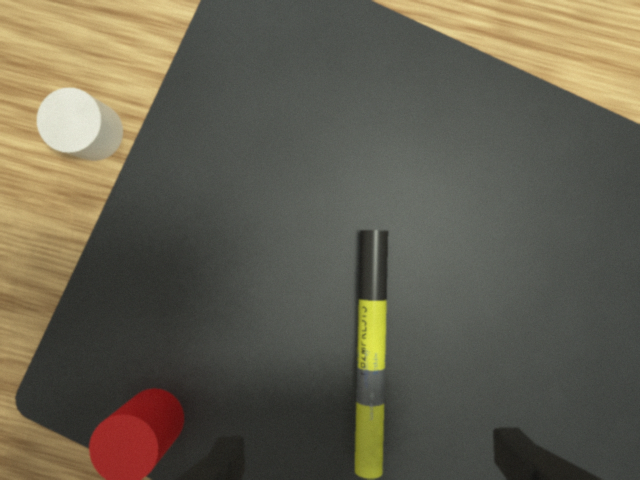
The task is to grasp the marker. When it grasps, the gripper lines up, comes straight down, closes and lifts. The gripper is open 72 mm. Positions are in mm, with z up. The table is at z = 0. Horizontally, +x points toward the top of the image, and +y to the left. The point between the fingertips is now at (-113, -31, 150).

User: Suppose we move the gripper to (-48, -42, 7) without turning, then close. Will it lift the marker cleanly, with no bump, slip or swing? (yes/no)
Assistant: yes

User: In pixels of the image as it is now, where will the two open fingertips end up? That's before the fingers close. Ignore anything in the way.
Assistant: (307, 236) and (431, 231)
